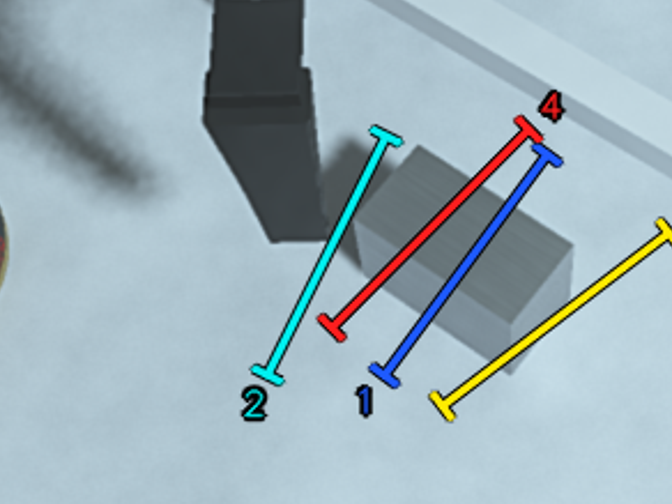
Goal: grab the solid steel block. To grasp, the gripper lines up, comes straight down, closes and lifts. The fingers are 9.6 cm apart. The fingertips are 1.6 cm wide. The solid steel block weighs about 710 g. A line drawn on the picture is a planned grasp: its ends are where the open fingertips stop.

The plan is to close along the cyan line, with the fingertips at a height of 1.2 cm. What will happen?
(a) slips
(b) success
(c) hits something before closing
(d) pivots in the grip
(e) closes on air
e
